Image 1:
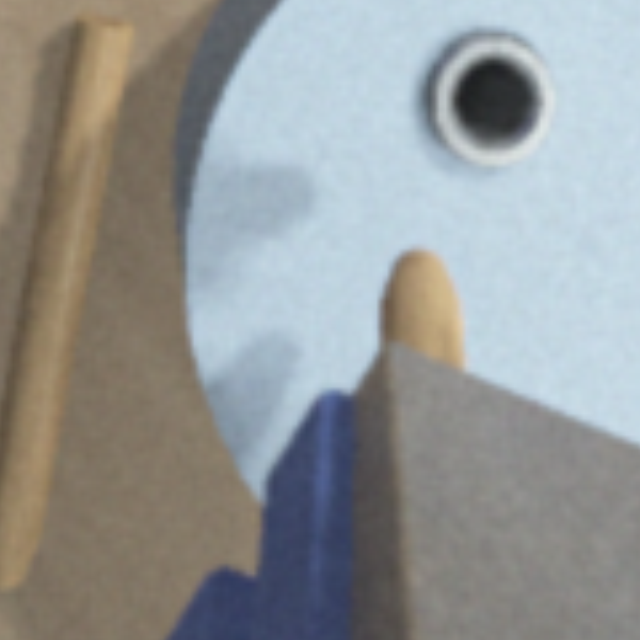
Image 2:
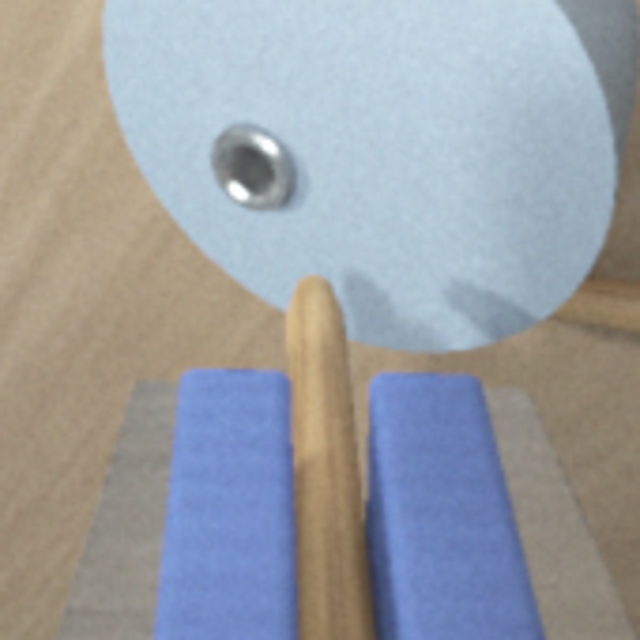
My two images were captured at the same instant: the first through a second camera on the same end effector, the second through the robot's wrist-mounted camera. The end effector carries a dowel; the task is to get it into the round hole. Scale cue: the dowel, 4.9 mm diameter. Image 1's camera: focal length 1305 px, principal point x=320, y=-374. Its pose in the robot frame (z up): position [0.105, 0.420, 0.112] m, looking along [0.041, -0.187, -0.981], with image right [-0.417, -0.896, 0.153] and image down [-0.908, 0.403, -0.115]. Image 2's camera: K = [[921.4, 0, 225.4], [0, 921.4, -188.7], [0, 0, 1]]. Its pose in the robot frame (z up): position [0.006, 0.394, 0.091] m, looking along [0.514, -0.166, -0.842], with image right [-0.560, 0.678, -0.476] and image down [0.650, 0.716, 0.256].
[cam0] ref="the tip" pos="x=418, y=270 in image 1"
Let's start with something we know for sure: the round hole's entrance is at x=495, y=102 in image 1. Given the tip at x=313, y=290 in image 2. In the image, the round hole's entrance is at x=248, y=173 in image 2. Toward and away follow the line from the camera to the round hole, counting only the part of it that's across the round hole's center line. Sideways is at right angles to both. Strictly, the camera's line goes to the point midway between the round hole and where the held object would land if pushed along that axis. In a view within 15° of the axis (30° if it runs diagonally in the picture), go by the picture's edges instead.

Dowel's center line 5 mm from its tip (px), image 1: x=421, y=336
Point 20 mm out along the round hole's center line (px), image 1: x=603, y=193
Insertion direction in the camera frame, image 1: [-0.15, 0.12, 0.98]
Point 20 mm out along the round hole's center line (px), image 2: x=133, y=320
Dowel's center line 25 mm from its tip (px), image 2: x=332, y=610
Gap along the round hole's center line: 7.4 mm
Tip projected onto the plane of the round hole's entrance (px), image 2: x=344, y=235
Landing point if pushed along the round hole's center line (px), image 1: x=393, y=229
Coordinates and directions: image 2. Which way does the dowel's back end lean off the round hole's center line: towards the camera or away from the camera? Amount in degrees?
Towards, 12°
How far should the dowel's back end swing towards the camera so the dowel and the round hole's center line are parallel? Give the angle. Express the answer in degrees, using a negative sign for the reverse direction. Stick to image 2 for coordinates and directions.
-12
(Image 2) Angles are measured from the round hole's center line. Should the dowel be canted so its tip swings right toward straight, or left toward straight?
Right
